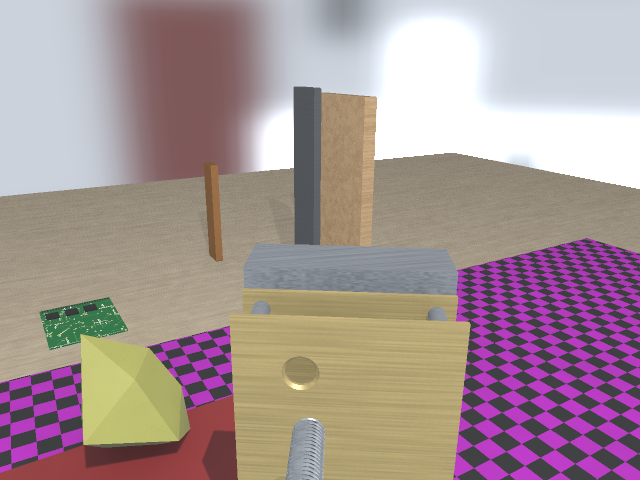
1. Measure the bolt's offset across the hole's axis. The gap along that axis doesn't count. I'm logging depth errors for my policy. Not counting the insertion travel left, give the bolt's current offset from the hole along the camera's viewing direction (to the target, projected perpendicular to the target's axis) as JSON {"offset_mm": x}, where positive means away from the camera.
{"offset_mm": 6.1}
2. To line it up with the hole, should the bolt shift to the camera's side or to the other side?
the camera's side
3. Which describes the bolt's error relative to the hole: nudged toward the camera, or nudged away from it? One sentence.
It's nudged away from the camera.
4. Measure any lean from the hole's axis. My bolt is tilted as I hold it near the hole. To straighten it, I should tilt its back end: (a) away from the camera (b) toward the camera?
a
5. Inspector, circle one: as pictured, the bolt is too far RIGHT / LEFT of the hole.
Right
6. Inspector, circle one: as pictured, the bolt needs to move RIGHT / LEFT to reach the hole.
Left
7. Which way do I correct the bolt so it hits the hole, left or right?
left
